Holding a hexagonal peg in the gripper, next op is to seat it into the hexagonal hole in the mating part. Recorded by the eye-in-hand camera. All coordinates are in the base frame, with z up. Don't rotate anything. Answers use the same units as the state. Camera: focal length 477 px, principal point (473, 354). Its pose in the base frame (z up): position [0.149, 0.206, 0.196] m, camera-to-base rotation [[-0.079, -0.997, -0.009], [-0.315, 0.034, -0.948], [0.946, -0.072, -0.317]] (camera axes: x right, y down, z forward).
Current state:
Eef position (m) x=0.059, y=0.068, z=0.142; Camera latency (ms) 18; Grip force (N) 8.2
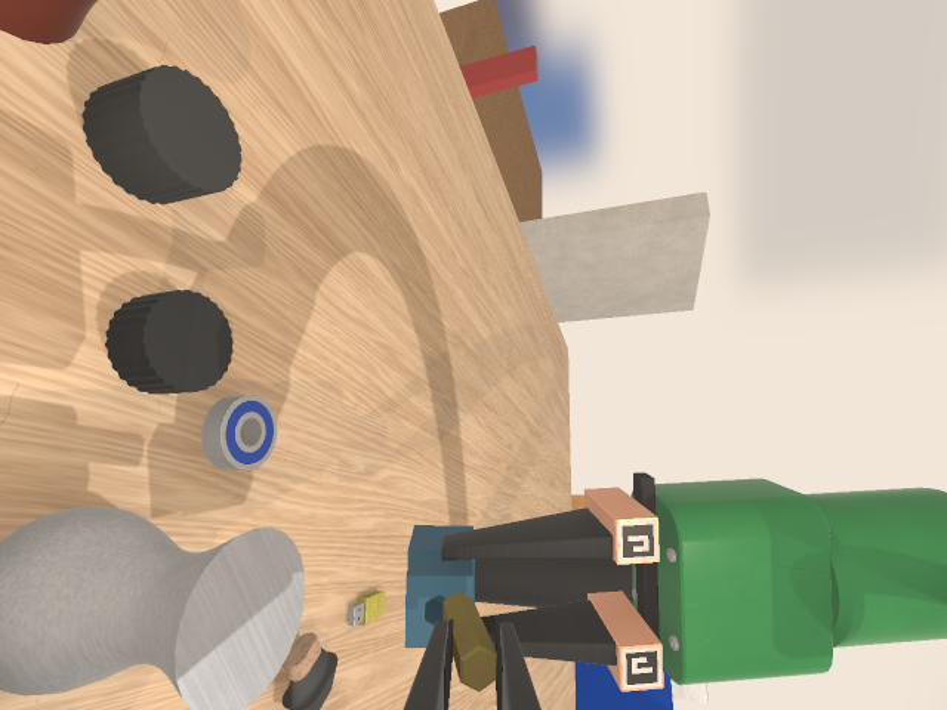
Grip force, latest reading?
8.2 N
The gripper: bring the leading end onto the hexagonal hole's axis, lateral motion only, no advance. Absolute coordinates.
x=0.054, y=0.071, z=0.135
